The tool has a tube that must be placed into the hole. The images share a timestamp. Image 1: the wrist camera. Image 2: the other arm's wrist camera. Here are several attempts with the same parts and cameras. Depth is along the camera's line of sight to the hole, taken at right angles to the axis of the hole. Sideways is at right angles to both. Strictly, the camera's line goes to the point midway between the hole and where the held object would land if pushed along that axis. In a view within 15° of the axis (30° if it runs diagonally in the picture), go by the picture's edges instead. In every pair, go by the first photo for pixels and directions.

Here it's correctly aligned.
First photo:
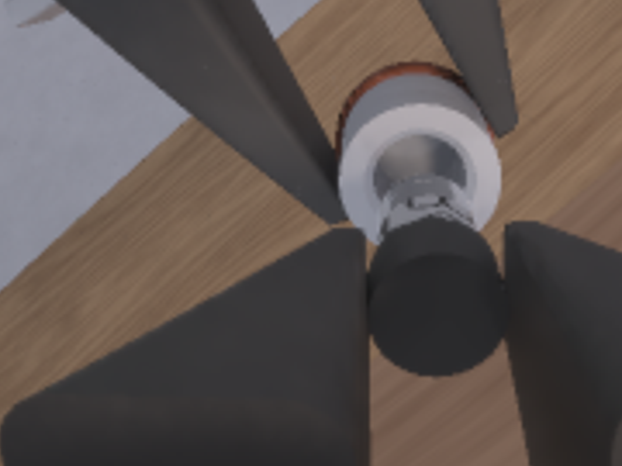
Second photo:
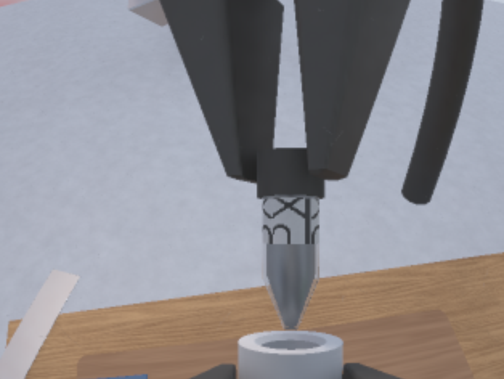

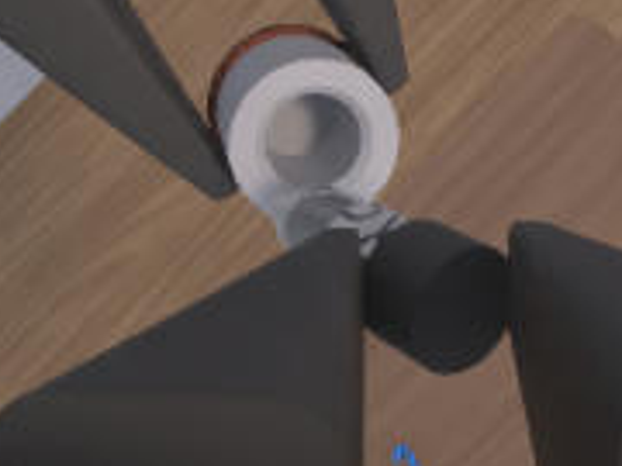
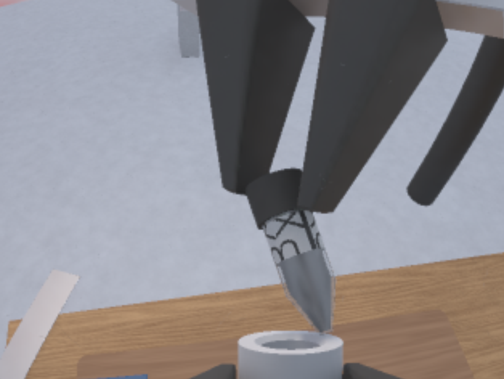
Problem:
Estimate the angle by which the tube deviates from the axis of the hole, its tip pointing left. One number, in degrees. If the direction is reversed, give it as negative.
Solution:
19
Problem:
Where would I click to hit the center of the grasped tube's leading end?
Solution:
(279, 205)
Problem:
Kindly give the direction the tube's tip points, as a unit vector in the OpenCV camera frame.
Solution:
[-0.61, -0.17, 0.77]
